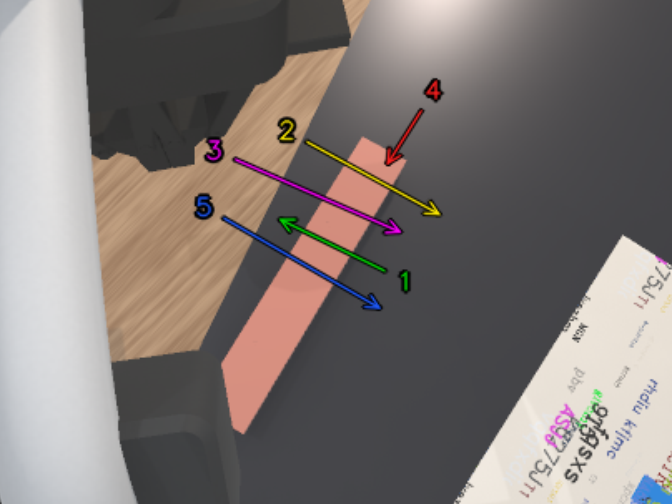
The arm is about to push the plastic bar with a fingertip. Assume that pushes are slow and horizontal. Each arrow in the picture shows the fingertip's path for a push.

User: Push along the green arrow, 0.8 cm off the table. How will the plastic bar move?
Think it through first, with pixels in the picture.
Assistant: The push goes from (384, 270) to (280, 219).
In the picture, it goes mostly left.
The center of mass is at (305, 280).
The push's line passes above the center of mass.
Pushing left, above the center of mass, turns it counterclockwise.
Answer: It slides, and turns counterclockwise by about 40° (seen from above).
